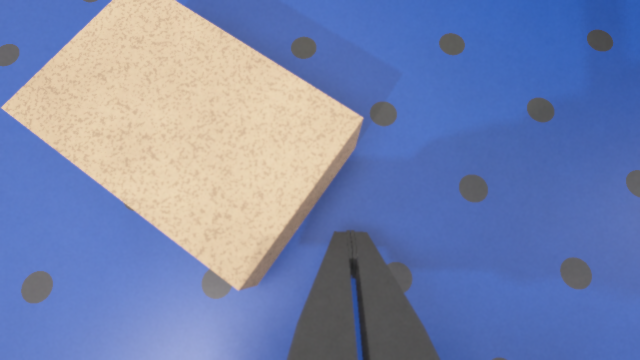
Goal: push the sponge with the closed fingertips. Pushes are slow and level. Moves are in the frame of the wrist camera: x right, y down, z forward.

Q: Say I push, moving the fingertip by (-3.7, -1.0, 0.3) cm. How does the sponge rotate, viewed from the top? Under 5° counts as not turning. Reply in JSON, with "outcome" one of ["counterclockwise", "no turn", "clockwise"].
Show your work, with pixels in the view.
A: The push goes from (349, 240) to (248, 213).
In the view, it goes mostly left.
The center of mass is at (196, 130). Projected to the push's height, it's at (205, 139).
The push's line passes below the center of mass.
Pushing left, below the center of mass, turns it clockwise.
Answer: {"outcome": "clockwise"}
